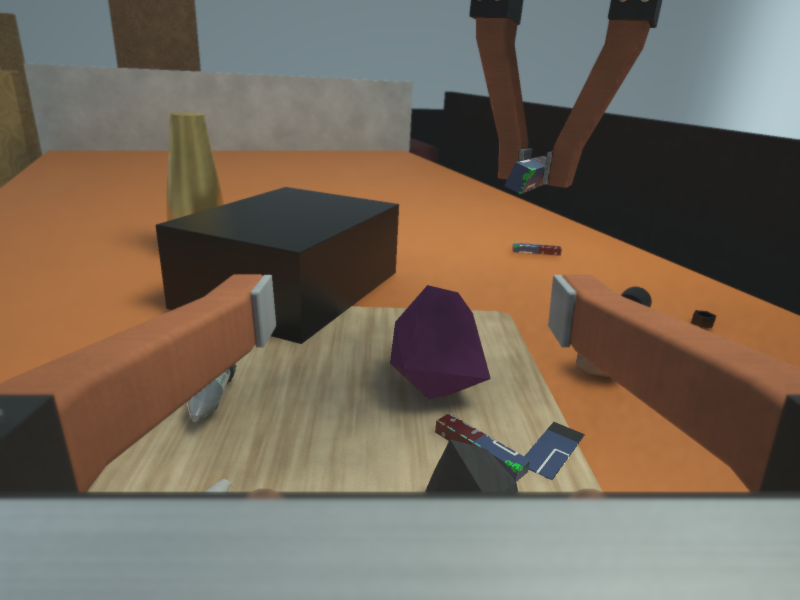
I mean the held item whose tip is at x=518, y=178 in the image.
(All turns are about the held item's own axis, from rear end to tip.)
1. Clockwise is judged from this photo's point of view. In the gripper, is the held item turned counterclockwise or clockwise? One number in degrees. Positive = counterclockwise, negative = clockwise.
-18

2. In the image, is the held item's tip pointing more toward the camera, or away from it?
Toward

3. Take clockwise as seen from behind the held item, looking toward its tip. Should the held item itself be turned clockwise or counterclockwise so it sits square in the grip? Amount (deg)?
18° clockwise

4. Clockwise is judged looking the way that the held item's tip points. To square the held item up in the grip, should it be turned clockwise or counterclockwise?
Clockwise
